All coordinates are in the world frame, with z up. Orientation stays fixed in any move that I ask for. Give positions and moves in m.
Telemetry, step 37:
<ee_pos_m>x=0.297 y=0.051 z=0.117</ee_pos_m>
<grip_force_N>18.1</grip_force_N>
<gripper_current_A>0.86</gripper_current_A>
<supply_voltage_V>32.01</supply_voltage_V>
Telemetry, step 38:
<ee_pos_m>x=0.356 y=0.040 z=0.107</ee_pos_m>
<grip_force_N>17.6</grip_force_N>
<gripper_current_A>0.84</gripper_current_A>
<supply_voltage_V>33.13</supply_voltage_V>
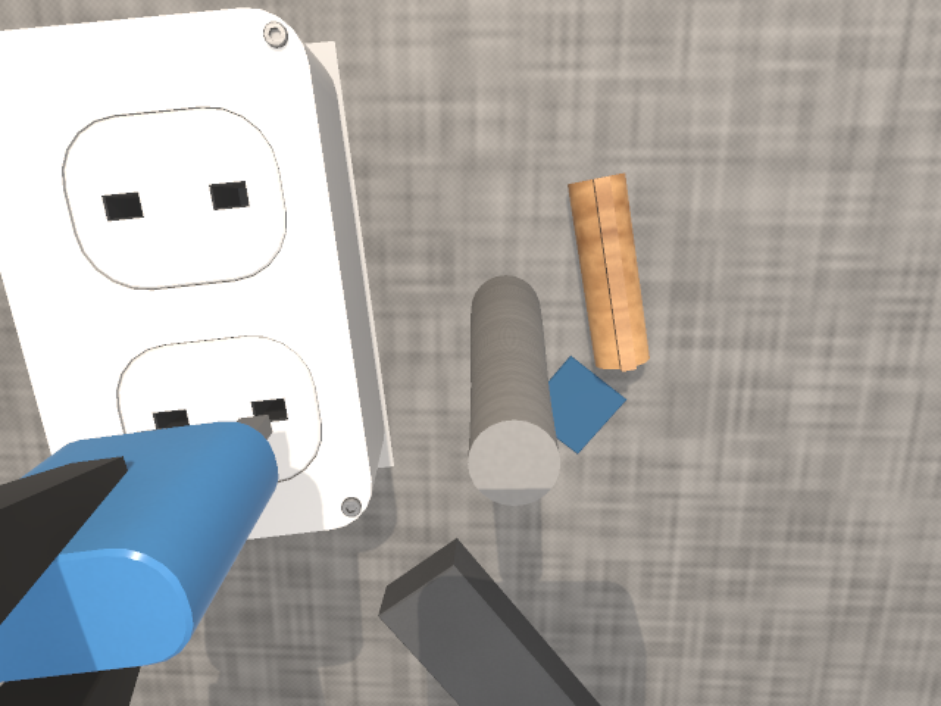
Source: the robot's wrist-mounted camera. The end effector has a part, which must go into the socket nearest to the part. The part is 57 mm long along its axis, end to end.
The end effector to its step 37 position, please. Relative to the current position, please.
x=-0.059 y=0.011 z=0.010
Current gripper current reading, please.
0.84 A
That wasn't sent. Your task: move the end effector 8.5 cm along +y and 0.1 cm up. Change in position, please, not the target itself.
x=0.000 y=0.085 z=0.001
